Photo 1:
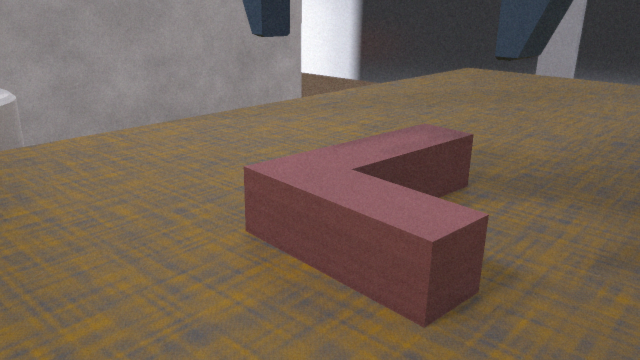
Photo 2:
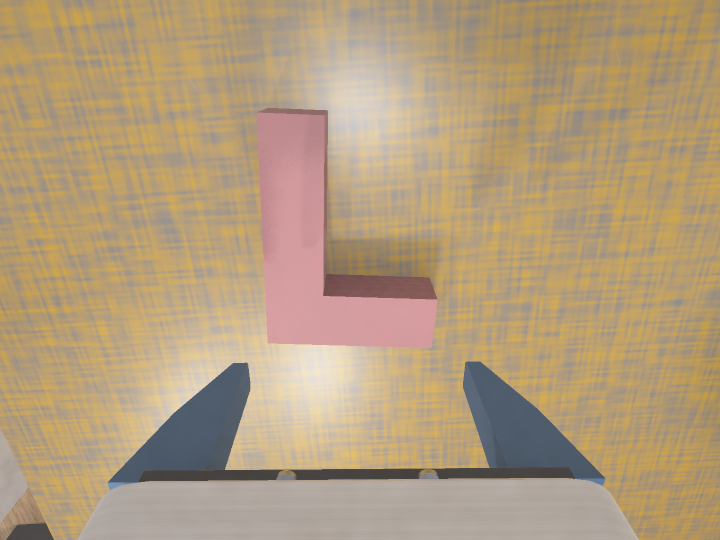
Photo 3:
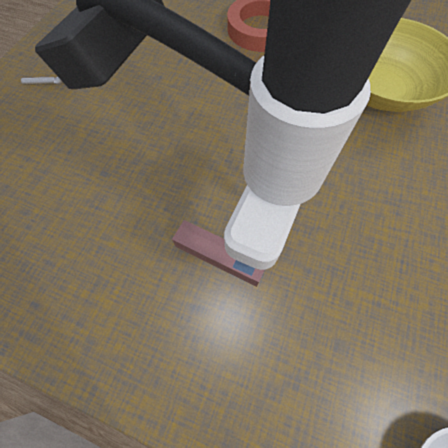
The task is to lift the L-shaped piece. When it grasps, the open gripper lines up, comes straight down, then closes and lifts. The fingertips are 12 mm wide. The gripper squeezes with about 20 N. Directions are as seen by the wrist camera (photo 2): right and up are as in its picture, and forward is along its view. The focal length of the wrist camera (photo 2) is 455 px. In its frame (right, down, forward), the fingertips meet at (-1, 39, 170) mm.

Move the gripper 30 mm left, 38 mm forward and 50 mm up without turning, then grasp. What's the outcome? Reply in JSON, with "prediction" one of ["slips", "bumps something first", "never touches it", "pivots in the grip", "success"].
{"prediction": "success"}

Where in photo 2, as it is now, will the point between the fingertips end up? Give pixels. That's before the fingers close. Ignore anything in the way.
(291, 245)

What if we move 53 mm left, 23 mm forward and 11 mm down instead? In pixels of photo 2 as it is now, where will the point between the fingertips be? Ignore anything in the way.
(231, 387)

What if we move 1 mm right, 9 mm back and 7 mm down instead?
(360, 399)

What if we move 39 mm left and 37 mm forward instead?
(272, 355)

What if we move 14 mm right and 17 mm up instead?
(395, 328)

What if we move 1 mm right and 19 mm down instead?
(358, 425)

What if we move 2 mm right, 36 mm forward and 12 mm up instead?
(361, 329)

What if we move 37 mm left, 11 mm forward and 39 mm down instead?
(264, 465)

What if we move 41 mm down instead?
(356, 484)
